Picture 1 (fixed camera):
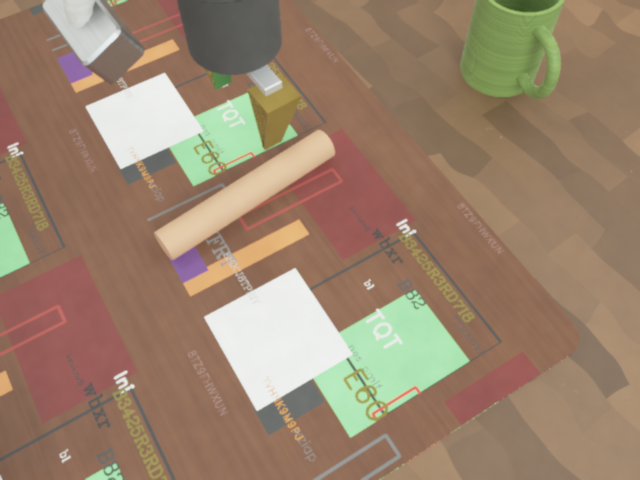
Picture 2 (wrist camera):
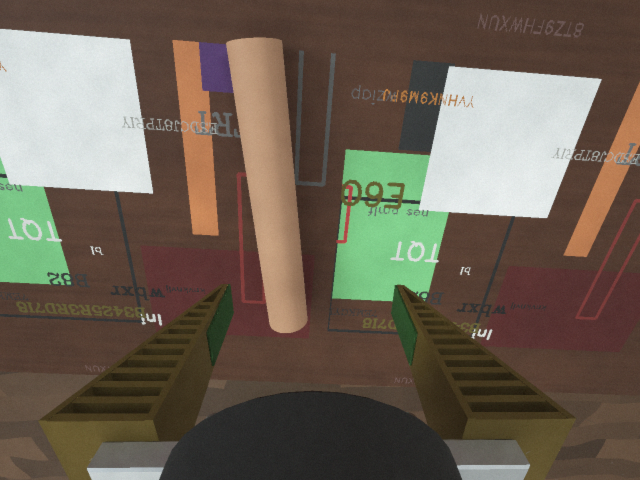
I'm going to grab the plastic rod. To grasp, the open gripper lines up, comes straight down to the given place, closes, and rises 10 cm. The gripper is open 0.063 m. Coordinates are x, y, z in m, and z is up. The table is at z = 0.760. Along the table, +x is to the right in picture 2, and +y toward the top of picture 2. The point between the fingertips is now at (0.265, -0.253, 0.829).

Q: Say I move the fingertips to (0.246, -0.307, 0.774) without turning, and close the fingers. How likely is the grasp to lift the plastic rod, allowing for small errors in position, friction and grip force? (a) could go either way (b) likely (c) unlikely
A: a

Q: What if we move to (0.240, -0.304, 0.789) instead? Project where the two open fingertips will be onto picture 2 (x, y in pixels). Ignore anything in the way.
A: (214, 331) and (324, 331)

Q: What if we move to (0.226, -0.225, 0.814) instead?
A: (135, 218) and (294, 220)

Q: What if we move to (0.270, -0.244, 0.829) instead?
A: (243, 278) and (408, 279)

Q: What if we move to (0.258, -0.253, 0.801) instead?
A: (231, 263) and (364, 264)

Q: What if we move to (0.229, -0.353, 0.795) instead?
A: (205, 400) and (306, 400)

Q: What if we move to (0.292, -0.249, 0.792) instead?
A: (304, 246) and (430, 247)

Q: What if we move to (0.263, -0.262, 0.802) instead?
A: (242, 280) and (373, 281)

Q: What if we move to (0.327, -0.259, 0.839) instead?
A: (394, 324) and (560, 325)
